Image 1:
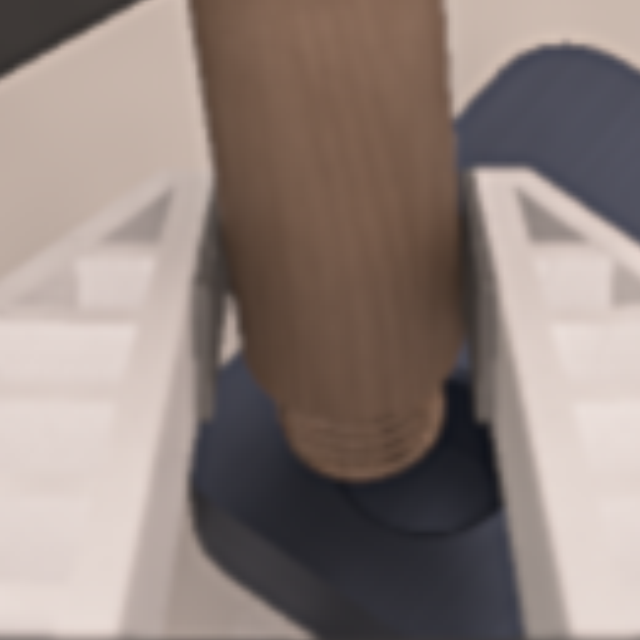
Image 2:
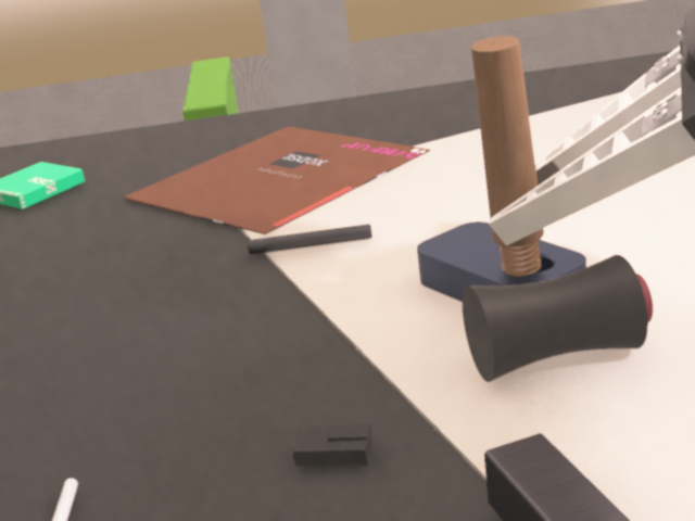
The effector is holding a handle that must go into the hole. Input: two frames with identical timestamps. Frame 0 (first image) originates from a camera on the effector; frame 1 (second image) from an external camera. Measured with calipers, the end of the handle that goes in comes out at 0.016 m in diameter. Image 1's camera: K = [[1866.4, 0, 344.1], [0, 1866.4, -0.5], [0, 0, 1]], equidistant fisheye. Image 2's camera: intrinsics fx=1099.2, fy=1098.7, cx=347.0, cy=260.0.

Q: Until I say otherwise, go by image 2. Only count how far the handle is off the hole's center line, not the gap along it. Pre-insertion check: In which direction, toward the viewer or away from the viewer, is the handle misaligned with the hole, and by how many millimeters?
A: Toward the viewer, 5.9 mm
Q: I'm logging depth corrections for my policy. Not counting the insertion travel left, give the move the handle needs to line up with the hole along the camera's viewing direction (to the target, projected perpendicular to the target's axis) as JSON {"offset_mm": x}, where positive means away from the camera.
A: {"offset_mm": 5.9}
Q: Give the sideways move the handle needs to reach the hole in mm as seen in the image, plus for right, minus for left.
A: +4.2 mm
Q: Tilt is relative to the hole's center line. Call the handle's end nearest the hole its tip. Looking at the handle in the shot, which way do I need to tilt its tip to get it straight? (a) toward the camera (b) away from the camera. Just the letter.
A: a
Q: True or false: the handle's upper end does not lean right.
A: true
